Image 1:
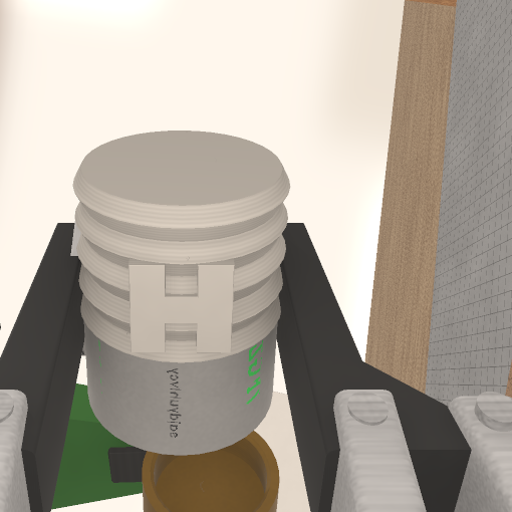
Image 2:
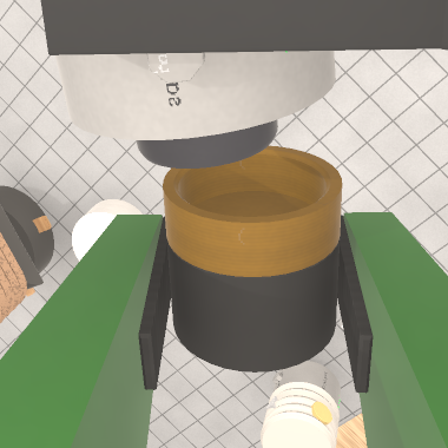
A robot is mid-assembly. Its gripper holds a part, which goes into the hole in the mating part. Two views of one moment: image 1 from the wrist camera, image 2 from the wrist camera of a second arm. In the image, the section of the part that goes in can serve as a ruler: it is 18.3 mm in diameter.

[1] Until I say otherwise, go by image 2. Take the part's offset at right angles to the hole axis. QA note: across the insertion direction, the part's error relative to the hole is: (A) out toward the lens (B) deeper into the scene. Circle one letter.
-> A
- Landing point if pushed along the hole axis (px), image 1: x=180, y=444
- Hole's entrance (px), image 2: x=251, y=179
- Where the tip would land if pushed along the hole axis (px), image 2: x=210, y=197
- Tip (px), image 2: x=208, y=140

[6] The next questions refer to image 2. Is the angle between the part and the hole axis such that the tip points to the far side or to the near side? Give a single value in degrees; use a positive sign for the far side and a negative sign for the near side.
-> 0

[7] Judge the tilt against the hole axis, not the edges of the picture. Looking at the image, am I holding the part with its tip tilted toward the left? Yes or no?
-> No

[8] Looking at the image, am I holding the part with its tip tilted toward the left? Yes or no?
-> No
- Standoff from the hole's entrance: 8 mm
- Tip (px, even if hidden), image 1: x=180, y=413
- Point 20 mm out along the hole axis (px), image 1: x=212, y=389
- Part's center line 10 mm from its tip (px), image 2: x=197, y=66
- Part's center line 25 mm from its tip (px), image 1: x=180, y=298
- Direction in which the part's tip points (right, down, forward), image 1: [-0.01, 0.94, 0.35]
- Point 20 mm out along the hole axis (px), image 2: x=249, y=39

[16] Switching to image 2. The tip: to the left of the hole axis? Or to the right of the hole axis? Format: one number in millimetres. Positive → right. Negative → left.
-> -6

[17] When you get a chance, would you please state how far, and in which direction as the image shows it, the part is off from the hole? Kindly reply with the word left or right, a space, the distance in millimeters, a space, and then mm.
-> left 6 mm
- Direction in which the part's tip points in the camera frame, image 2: [0.14, 0.91, 0.39]
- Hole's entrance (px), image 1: x=210, y=470
